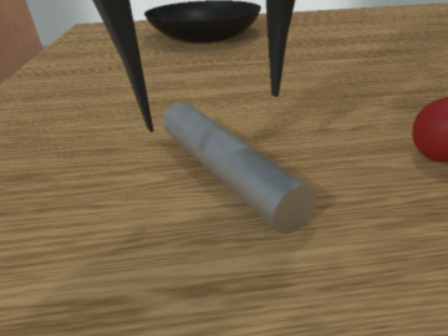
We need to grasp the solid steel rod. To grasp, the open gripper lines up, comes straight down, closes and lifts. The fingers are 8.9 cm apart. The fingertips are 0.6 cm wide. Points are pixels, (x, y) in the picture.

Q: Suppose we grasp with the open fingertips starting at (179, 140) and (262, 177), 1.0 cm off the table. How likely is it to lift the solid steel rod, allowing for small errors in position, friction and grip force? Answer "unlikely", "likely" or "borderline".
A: unlikely
